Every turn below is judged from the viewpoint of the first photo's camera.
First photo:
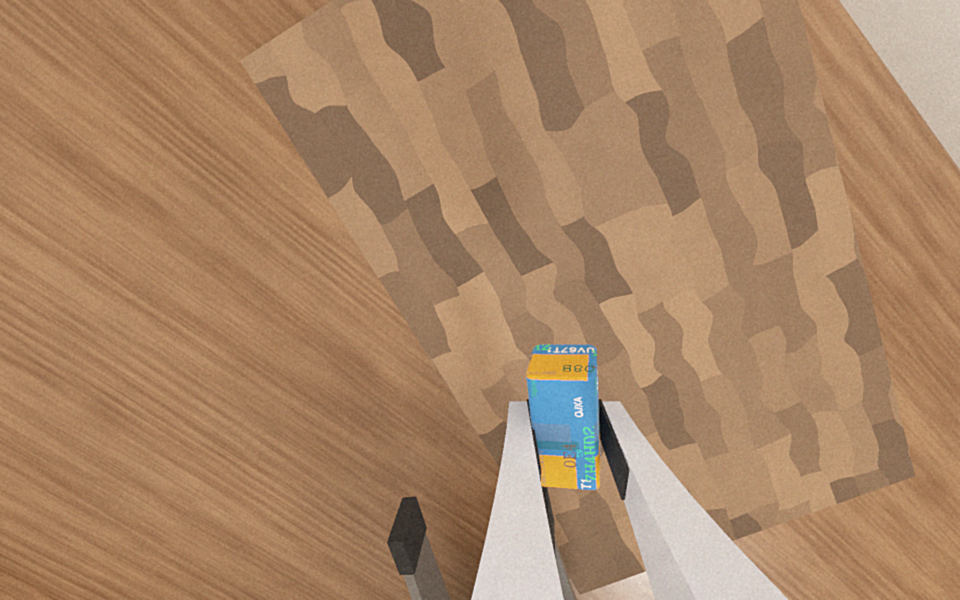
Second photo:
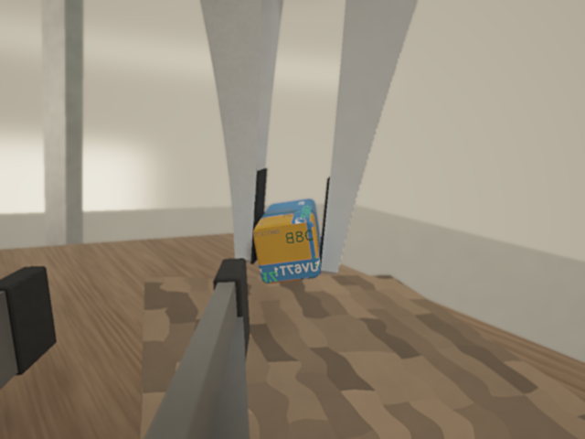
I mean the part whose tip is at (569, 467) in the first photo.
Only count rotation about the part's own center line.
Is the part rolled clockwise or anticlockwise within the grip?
Clockwise

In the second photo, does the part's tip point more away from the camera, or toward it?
Toward
